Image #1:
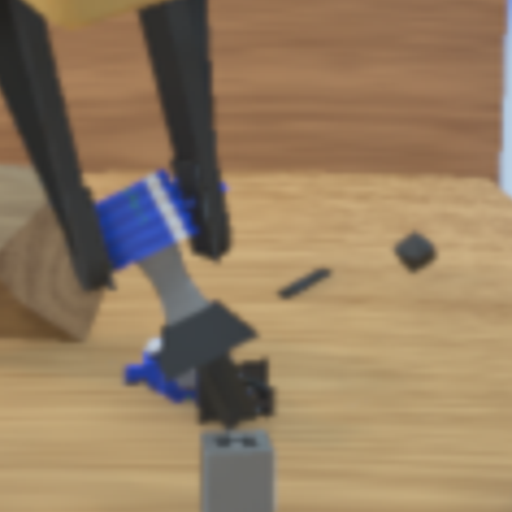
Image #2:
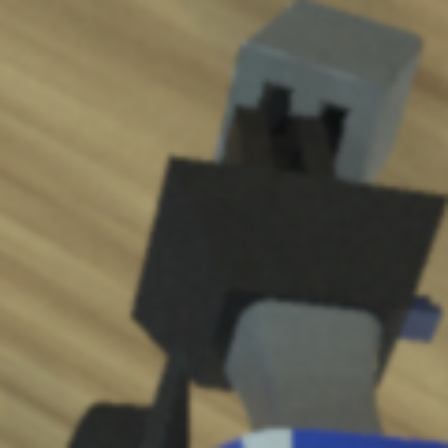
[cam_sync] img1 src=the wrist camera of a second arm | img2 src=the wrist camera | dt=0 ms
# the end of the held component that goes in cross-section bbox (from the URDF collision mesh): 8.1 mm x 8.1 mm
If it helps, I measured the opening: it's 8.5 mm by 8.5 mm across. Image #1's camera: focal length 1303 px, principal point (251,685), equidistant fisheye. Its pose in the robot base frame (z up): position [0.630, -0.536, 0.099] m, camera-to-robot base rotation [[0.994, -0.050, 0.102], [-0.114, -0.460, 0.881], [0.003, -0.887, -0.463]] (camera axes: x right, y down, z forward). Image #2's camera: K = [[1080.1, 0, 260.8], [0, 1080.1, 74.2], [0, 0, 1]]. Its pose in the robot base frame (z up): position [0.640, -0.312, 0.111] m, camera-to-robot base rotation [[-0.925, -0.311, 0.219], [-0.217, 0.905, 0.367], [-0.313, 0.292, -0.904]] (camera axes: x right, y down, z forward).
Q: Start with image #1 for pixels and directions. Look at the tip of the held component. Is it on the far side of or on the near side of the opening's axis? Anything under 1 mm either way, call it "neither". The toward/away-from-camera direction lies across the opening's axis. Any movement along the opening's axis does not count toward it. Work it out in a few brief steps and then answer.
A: Image #1: leading end at (243,421), opening at (236,440)
Image #2: leading end at (267,145), opening at (295,135)
Let g be the gap along the axis, d the offset away from image #1's camera, and s the offset to the right in image #1
s ≈ 1.4 mm
In image #1 it looks 4.1 mm out along the axis: 0.96 g + 0.29 d = 4.1
In image #2 it looks 2.4 mm out along the axis: 0.45 g + 0.86 d + 0.26 s = 2.4
Solving: g = 4.2 mm, d = 0.2 mm
Answer: neither
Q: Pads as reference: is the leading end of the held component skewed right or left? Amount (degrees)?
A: right, 12 deg
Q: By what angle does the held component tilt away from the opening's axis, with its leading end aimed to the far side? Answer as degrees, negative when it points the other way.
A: -6
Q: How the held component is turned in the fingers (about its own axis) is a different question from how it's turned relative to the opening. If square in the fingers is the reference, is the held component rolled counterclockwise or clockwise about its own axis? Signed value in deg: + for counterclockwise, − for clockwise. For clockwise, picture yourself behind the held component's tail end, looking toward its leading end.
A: -14
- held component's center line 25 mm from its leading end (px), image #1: (190,316)
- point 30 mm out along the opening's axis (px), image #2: (174,281)
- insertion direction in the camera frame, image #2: [0.31, -0.29, 0.90]
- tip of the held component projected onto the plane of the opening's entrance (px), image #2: (281,130)
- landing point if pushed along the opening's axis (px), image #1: (243,440)
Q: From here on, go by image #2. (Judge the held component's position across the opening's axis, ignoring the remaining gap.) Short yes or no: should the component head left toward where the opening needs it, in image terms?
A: No
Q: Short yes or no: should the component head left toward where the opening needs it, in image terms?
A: No
